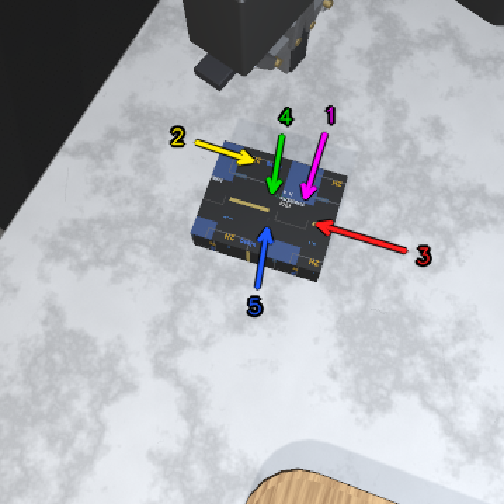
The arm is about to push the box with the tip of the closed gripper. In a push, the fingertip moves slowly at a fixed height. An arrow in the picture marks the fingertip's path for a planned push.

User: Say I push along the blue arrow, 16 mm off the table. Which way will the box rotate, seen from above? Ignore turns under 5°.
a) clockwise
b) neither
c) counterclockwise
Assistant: b

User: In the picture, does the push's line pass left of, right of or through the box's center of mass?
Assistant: Through it

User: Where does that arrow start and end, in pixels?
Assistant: From (257, 287) to (266, 229)
